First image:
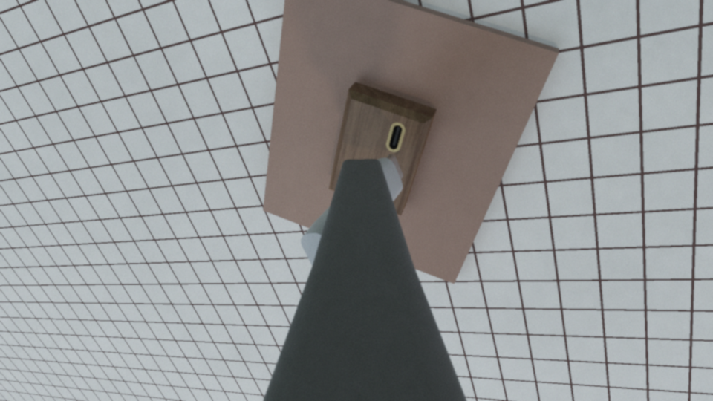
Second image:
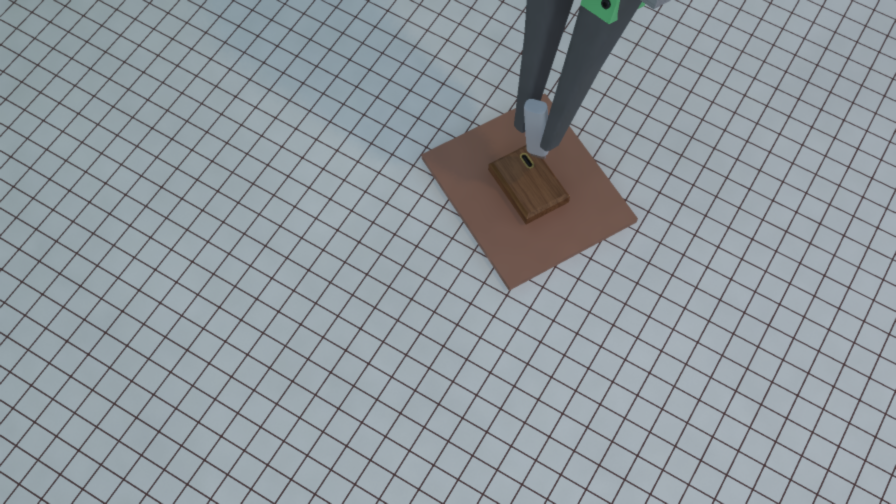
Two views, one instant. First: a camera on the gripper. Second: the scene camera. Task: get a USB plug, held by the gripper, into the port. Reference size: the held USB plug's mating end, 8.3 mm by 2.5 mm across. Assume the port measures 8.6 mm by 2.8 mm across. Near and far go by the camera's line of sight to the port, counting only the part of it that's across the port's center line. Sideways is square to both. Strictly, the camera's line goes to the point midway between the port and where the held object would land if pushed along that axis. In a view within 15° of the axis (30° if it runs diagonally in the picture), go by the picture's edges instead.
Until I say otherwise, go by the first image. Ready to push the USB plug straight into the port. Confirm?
Not yet. Tilt the USB plug's back end 7° to the right, pivoting on its tip. Twist it 39° clockwise, as seen from its back end. Move the USB plug 4 mm to the left and 4 mm toward the viewer. Then push it straight in.
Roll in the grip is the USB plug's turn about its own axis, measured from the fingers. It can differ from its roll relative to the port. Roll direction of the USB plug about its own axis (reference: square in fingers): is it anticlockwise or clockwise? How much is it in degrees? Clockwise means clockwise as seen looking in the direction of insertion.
Anticlockwise, 24°
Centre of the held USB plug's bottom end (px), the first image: [395, 166]
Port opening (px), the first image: [395, 137]
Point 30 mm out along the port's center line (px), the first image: [365, 186]
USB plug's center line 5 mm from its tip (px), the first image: [389, 173]
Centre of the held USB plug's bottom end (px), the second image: [538, 155]
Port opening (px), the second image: [527, 160]
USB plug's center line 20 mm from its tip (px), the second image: [537, 136]
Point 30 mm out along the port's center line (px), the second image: [531, 130]
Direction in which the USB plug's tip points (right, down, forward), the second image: [0.10, 0.41, 0.90]
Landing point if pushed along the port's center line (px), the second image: [537, 163]
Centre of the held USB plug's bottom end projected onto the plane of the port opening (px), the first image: [402, 153]
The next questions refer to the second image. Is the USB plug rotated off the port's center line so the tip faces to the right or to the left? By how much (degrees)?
Right, 6°
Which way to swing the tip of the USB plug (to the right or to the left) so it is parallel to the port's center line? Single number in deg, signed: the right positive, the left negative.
-6
